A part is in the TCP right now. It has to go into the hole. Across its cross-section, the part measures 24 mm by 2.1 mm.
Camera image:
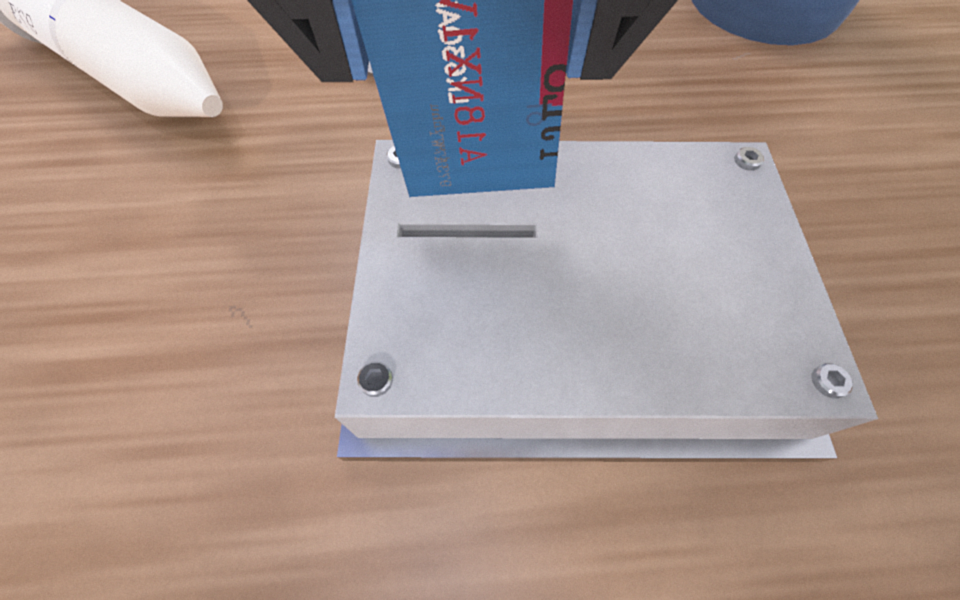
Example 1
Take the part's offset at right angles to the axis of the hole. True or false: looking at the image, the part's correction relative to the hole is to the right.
False
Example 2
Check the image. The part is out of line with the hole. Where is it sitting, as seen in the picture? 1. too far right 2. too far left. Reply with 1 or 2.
1
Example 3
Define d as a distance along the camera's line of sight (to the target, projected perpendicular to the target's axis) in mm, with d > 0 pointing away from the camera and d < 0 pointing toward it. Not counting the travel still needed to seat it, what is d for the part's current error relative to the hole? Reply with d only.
2.1
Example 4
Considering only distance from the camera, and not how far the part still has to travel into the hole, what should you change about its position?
Move it closer to the camera
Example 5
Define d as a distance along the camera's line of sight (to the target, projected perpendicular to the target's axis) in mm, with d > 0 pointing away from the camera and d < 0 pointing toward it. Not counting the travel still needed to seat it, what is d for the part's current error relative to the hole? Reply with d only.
2.1
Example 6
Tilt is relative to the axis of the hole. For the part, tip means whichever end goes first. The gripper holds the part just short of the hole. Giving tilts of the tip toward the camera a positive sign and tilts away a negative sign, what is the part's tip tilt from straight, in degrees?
+2.4°
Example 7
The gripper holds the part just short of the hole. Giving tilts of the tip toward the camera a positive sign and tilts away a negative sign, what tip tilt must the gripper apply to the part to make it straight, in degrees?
-2.4°
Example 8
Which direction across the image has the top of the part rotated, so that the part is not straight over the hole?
Left
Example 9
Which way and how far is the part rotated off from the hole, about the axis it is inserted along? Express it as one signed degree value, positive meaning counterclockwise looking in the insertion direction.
+1.5°
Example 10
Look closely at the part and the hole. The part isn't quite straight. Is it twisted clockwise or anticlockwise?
anticlockwise
